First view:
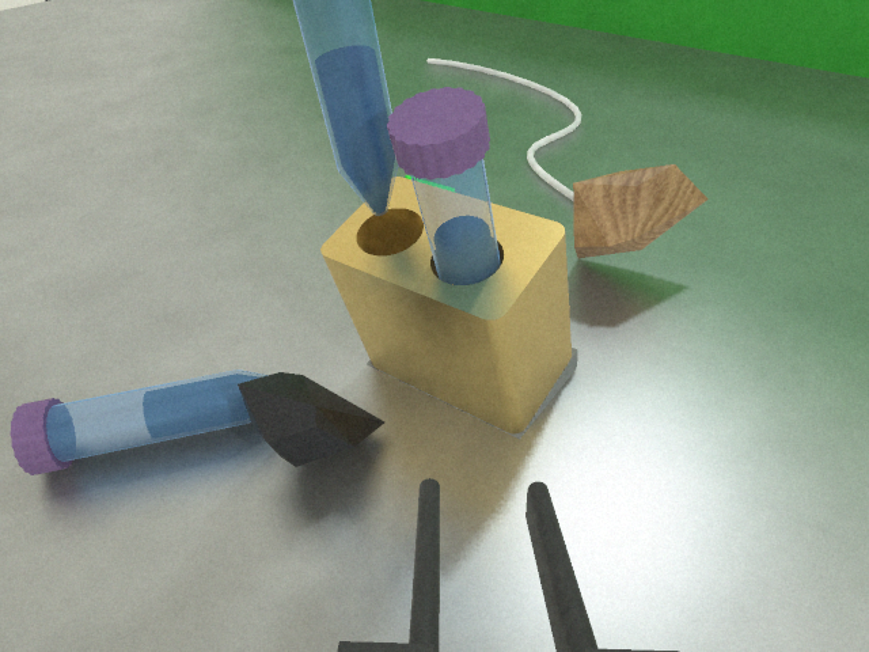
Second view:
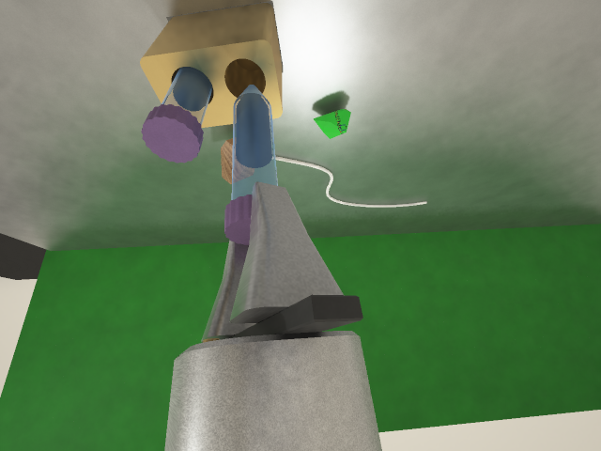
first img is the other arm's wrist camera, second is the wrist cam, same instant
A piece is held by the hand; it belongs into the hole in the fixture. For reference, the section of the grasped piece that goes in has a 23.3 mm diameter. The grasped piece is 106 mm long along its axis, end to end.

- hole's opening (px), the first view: (389, 231)
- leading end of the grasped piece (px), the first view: (380, 211)
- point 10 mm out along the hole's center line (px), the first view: (383, 211)
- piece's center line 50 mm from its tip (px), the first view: (350, 83)
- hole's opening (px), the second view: (245, 81)
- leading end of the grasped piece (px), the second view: (252, 88)
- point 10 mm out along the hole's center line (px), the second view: (244, 88)
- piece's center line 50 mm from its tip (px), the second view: (253, 144)
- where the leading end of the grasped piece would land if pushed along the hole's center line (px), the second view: (252, 83)
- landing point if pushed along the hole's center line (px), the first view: (384, 224)
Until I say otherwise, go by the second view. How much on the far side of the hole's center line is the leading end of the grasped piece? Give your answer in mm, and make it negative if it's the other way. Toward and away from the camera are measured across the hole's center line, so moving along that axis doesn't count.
0
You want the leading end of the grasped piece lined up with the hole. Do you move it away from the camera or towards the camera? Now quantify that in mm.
0 mm
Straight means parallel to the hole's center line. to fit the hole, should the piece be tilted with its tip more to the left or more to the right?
right
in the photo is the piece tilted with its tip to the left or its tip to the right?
left
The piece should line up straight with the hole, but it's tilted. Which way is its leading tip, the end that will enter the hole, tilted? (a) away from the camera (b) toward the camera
b
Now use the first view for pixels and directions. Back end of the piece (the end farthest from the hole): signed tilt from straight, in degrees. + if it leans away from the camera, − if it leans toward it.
7.6°
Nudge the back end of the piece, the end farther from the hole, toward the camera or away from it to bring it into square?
Toward the camera
